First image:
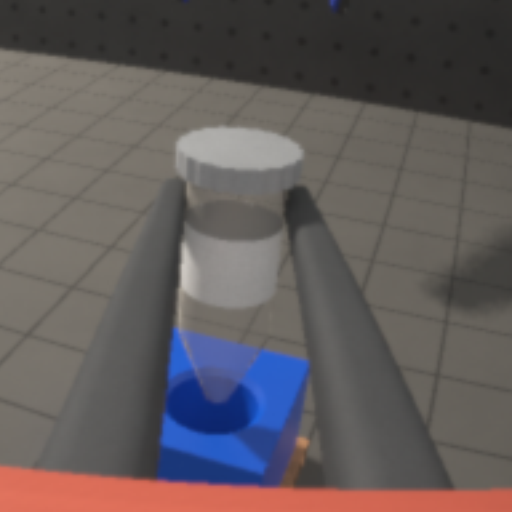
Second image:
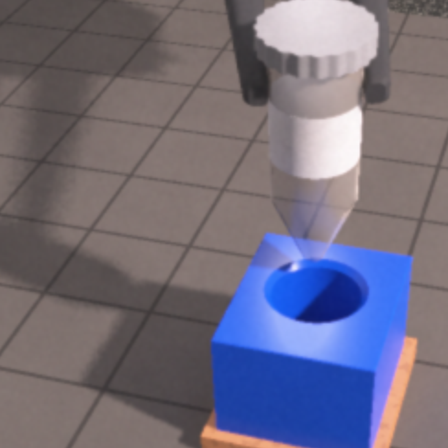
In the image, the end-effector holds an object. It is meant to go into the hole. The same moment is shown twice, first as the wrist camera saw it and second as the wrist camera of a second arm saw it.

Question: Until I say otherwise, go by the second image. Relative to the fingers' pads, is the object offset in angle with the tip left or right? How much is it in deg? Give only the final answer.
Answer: 1° right

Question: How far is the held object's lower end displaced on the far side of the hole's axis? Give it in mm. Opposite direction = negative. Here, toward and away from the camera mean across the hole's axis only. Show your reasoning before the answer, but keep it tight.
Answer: The second image: tip at (312, 254), hole at (316, 289)
The first image: tip at (217, 396), hole at (213, 399)
Let g be the gap along the axis, d the offset away from the second image's camera, and s the offset to the right in the second image
s ≈ -1.1 mm
In the second image it looks 9.4 mm out along the axis: 0.78 g + 0.62 d = 9.4
In the first image it looks 0.9 mm out along the axis: 0.77 g - 0.64 d + 0.02 s = 0.9
Solving: g = 6.7 mm, d = 6.7 mm
Answer: 6.7

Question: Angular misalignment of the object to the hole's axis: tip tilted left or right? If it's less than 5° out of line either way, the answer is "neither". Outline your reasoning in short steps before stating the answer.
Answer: Tip at (312, 254)
50 mm back along its center line: (315, 91)
If it were straight, that would be at (316, 85)
The difference has a component of 0.8 px left
At about 4.22 px/mm, that's 0.8 / 4.22 = 0.2 mm
Its tail end leans asin(0.2 / 50) = 0° that way
Answer: neither

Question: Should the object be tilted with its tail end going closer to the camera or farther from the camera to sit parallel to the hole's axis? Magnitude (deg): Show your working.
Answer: If it were straight, the object would be seen about 54° from end-on
It's seen about 50° from end-on
Its tail end leans 54 - 50 = 4° closer to the camera, so its tip points farther from the camera
Answer: 4° farther

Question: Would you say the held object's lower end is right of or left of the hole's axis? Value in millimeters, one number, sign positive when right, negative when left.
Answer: -1.1

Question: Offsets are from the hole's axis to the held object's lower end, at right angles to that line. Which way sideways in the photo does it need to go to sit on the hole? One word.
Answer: right
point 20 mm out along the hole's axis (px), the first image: (218, 338)
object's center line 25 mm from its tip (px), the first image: (225, 312)
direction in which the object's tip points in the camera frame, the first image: [-0.02, 0.92, 0.38]
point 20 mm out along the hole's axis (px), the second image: (317, 228)
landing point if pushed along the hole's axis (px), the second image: (312, 274)
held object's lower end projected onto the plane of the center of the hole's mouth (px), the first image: (215, 415)
